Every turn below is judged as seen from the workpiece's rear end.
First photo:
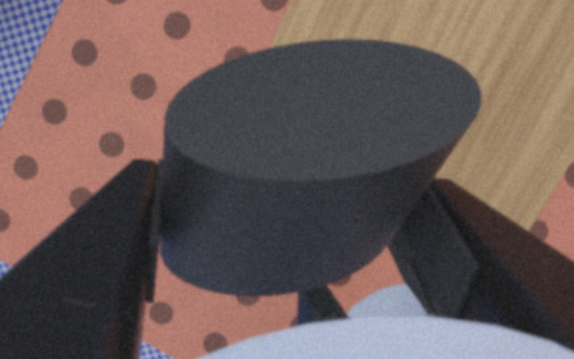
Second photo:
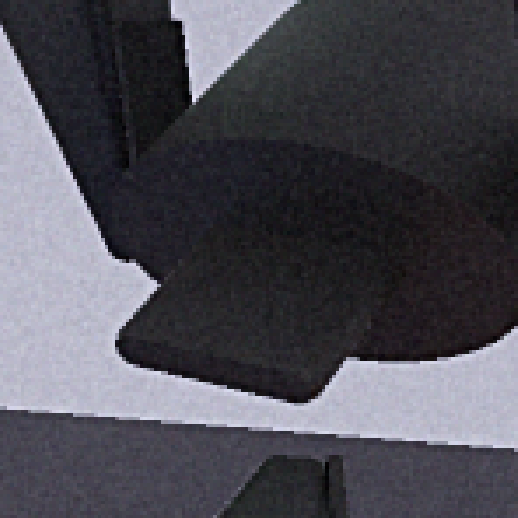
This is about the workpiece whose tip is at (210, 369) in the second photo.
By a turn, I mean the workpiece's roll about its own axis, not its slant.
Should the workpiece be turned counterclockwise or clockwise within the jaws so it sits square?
clockwise

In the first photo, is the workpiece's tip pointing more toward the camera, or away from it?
away
